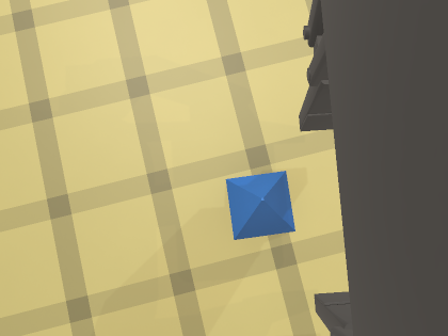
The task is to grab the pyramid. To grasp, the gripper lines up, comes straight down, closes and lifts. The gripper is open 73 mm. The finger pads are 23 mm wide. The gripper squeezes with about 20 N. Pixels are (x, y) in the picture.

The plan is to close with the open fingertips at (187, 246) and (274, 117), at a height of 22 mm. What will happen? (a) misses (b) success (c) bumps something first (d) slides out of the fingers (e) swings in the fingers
d
